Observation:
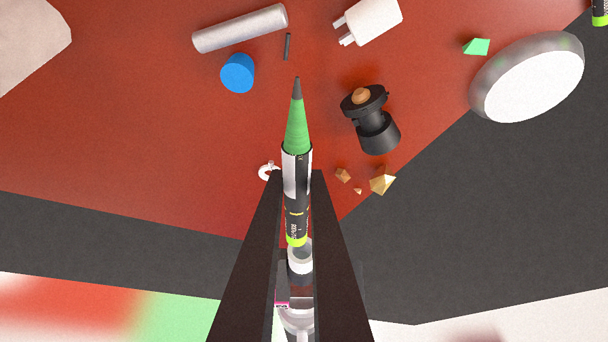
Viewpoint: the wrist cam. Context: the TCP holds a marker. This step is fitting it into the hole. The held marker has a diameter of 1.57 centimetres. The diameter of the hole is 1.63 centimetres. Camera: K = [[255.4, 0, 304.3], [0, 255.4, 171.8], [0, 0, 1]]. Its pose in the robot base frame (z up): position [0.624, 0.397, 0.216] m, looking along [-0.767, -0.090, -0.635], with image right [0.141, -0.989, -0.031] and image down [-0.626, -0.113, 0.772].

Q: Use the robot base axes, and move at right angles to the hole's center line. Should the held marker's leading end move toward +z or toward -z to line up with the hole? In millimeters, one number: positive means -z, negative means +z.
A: -2
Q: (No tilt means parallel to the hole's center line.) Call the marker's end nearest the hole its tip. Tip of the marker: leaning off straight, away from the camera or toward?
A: Toward
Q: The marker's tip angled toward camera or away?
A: toward
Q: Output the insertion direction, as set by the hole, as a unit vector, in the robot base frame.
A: [-0.99, -0.13, 0.00]
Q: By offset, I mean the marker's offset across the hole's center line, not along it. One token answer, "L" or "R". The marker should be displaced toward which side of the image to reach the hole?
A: R
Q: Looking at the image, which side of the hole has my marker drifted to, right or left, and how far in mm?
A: Left, 4 mm
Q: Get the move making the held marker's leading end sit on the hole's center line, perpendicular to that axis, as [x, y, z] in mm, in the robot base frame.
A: [0.6, -4.3, 1.6]
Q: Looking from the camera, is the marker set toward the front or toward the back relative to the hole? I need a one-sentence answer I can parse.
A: It is set toward the back.
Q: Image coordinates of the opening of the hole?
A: (302, 249)
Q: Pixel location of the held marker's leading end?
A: (296, 238)
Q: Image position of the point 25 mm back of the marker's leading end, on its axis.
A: (296, 219)
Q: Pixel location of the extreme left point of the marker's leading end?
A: (287, 238)
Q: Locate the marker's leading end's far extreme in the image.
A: (296, 230)
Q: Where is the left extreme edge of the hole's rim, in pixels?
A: (292, 249)
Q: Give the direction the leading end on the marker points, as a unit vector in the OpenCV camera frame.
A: [-0.03, 0.69, 0.73]
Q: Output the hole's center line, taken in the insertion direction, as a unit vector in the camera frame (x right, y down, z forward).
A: [-0.01, 0.64, 0.77]
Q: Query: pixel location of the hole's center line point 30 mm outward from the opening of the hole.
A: (302, 232)
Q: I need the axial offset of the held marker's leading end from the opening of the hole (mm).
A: 17
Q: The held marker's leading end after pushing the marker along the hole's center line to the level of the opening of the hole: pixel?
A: (296, 247)
